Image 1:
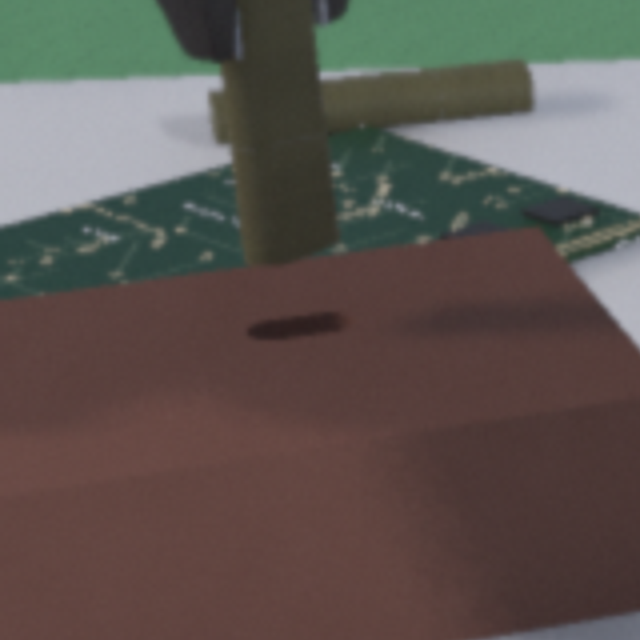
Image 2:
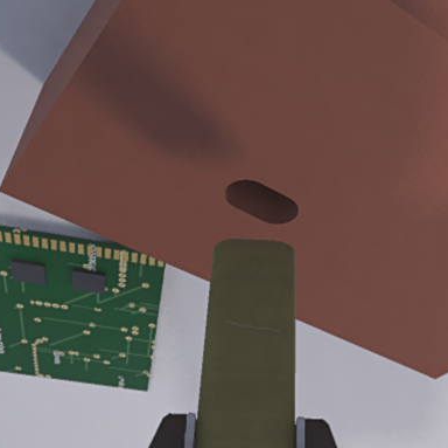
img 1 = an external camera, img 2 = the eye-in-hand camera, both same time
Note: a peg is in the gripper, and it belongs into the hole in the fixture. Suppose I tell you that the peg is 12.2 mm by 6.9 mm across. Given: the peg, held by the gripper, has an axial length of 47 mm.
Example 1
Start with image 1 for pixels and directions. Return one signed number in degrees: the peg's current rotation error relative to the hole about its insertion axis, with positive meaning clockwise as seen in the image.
-32.4
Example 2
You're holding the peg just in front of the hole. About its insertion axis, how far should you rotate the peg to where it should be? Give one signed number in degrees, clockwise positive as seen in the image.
+32.4°
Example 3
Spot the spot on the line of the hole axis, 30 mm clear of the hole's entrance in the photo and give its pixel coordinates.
(281, 78)
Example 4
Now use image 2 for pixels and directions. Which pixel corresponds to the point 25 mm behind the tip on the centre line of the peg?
(246, 420)
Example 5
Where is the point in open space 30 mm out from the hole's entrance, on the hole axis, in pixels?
(245, 383)
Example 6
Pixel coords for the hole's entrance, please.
(261, 202)
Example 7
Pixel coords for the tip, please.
(254, 253)
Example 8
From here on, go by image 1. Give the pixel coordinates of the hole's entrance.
(300, 326)
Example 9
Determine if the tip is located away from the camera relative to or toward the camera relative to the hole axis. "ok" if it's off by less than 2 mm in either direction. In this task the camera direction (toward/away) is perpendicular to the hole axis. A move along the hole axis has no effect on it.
ok
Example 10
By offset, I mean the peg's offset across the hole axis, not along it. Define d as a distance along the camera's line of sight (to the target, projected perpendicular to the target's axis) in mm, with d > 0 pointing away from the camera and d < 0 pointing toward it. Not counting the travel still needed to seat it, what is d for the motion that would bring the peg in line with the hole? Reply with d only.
-0.9
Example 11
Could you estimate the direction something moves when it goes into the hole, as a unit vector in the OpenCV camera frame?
[0.00, 0.96, 0.29]
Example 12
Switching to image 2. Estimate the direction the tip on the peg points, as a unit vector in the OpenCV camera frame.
[0.01, -0.75, 0.66]
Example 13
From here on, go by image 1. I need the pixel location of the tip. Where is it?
(292, 249)
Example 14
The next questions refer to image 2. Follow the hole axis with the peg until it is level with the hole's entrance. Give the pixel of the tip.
(258, 205)
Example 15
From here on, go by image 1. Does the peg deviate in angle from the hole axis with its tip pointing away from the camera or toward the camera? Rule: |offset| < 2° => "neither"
neither
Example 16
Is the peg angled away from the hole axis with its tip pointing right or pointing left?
right
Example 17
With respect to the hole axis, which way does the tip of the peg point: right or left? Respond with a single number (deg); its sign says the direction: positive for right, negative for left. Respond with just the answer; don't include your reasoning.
2.4
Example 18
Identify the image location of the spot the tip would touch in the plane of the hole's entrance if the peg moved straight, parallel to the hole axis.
(298, 323)
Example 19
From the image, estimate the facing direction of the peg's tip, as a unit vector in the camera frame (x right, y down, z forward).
[0.04, 0.95, 0.31]
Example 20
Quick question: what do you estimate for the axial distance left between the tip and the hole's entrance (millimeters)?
9.1 mm
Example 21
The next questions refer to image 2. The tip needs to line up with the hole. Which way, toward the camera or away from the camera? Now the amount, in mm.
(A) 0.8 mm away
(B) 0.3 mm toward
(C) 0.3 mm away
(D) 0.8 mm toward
D
